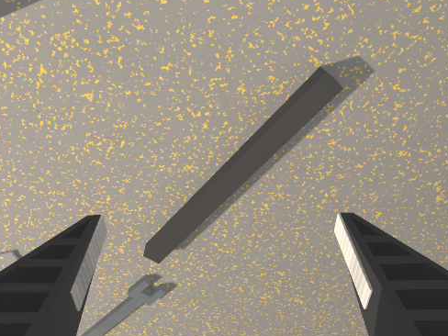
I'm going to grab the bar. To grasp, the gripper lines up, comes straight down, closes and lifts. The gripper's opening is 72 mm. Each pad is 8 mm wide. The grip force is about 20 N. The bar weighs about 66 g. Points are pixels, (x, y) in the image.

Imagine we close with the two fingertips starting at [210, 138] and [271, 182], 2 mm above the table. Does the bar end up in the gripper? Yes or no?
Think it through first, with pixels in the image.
Way in: clear.
The fingers overlap it by 13 mm from their tips.
Width at the pads: 18 mm
Once gripped, the pads press on it head-on.
Weight: about 66 g
Center of mass: [227, 179], 20 mm horizontally from the middle of where it's gripped
The pads can hold that.
Answer: Yes
